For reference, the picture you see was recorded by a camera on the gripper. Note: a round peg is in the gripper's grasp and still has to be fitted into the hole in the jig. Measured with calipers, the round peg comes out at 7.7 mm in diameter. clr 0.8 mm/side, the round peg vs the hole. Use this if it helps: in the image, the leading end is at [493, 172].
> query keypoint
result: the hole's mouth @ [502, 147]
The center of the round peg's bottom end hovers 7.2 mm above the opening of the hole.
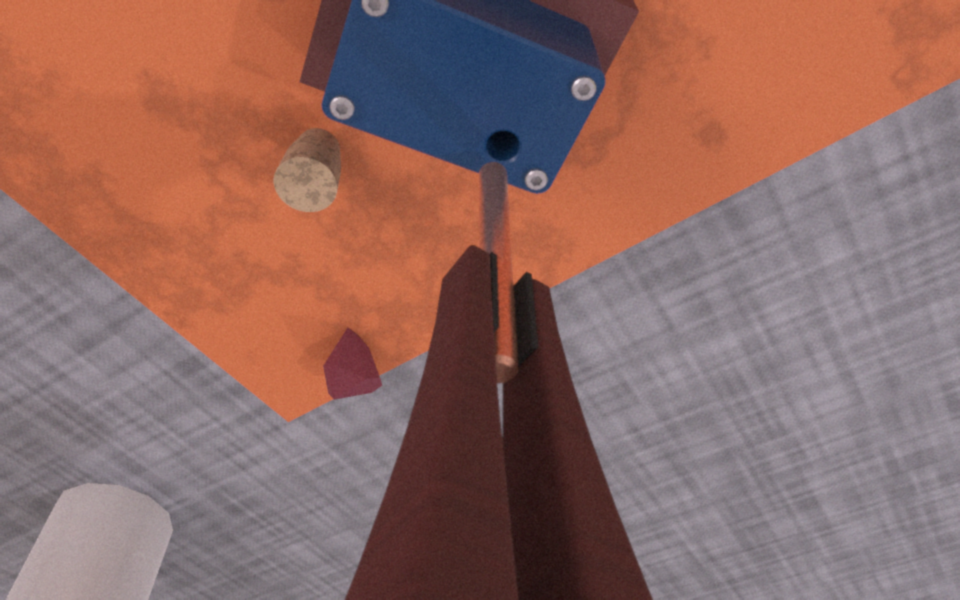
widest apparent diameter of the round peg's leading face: 20 px
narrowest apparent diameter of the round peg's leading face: 18 px
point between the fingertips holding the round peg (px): [496, 280]
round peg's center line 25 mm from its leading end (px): [494, 222]
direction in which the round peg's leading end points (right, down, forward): [0.00, -0.63, 0.78]
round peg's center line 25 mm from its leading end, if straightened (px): [494, 222]
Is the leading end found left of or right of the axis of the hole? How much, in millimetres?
3.0 mm left
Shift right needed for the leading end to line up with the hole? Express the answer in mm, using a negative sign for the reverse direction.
3.0
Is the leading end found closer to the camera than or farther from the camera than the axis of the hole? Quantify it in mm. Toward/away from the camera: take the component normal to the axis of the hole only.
3.8 mm farther
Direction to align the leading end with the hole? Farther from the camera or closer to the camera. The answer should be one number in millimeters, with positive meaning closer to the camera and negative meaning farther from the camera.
3.8
